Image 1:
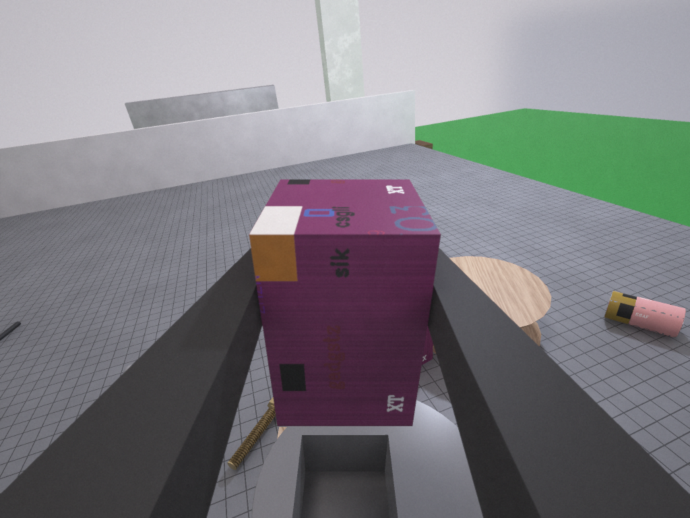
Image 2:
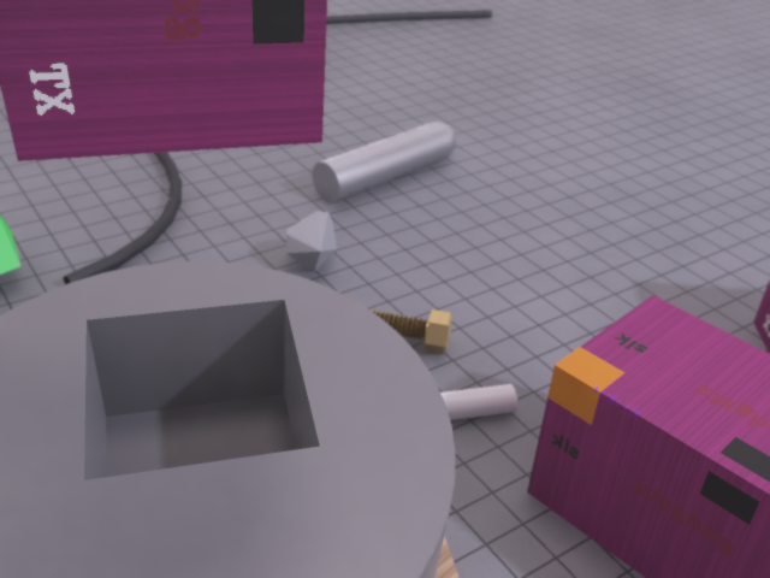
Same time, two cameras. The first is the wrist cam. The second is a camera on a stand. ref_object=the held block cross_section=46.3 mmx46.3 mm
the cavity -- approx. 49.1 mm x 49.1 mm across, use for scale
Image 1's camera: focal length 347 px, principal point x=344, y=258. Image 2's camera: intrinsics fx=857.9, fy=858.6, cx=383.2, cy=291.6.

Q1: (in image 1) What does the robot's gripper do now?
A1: It's lined up and straight, so slide it straight in.
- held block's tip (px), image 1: x=344, y=373
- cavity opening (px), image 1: x=345, y=479
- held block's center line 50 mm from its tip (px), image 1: x=344, y=265
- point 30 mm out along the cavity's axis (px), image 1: x=345, y=443
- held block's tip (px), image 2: x=167, y=81
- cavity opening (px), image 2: x=196, y=379
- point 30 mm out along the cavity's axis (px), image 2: x=186, y=280
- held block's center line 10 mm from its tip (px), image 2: x=162, y=27
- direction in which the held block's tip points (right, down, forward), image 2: [-0.08, 0.76, 0.65]
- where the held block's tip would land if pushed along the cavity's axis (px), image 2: x=195, y=379
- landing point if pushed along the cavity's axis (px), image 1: x=345, y=480
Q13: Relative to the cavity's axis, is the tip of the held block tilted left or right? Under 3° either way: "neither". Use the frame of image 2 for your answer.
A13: neither
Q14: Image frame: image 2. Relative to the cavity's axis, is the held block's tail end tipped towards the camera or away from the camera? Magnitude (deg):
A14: 0°
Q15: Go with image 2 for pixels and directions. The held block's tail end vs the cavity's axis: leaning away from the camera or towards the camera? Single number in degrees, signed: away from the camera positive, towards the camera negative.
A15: 0
